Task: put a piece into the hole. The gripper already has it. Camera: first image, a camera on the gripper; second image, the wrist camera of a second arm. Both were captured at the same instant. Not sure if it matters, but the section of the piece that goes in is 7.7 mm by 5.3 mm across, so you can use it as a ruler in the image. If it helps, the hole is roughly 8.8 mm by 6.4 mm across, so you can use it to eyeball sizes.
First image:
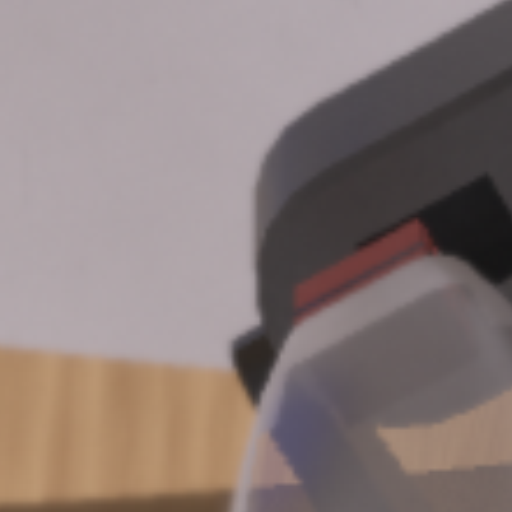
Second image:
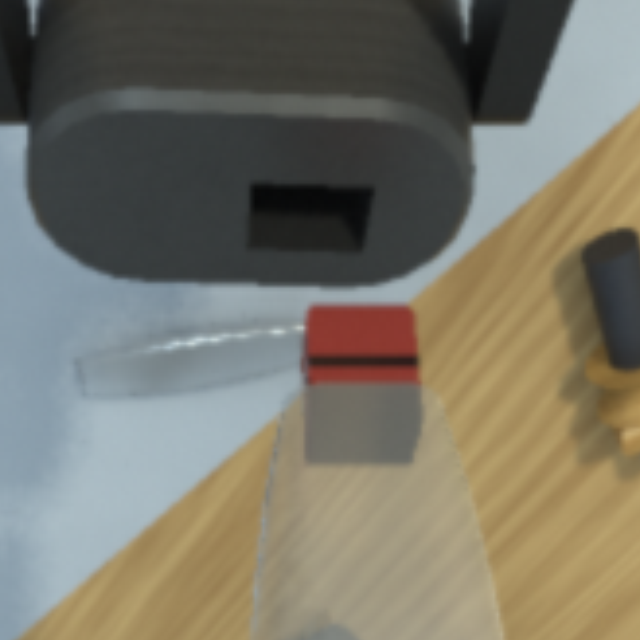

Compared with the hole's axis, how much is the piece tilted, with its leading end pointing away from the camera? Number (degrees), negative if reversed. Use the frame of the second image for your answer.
1
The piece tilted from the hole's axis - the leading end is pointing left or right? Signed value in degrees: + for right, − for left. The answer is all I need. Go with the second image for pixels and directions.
-1
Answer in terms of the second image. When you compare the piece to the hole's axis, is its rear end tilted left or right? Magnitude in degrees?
Right, 1°
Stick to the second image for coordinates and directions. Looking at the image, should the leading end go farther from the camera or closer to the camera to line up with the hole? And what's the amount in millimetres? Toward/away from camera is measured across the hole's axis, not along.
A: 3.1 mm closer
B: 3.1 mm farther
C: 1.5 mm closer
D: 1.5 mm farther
A
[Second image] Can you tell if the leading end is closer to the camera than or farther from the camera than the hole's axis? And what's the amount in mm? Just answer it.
Farther, 3.1 mm
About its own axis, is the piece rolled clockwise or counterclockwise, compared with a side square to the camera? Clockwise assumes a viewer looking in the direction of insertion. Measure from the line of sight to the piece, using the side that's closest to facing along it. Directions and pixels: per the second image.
Clockwise
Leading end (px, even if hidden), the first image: (379, 286)
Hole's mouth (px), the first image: (447, 254)
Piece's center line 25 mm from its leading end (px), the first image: (406, 473)
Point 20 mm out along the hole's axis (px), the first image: (481, 376)
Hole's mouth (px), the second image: (308, 219)
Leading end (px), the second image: (355, 326)
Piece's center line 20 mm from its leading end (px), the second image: (371, 572)
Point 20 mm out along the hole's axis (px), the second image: (314, 459)
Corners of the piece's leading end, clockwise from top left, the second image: (311, 304), (406, 304), (397, 348), (306, 348)
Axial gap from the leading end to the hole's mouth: 7.2 mm
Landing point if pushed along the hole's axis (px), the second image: (352, 246)
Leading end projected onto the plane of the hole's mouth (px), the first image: (372, 246)
